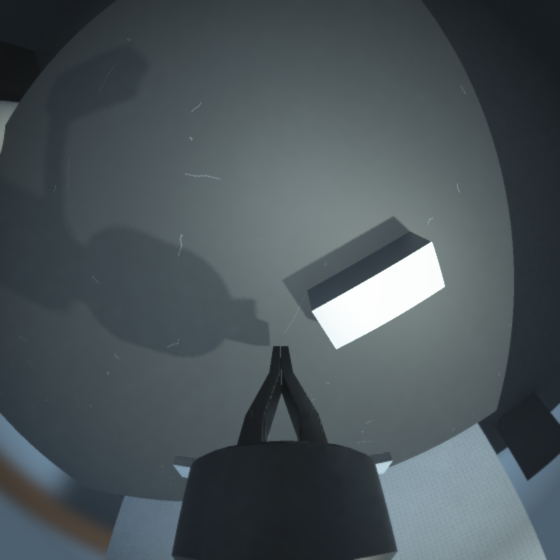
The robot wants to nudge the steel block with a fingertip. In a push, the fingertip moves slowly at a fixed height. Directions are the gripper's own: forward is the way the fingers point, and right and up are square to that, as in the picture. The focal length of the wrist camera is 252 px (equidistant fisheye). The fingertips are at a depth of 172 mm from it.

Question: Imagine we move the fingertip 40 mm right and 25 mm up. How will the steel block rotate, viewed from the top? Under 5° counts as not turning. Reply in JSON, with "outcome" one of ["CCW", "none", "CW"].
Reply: {"outcome": "none"}

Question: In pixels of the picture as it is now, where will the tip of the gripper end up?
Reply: (341, 327)

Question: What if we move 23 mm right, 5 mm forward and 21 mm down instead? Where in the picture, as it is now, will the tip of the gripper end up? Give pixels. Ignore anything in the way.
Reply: (310, 373)

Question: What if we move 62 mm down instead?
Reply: (281, 411)
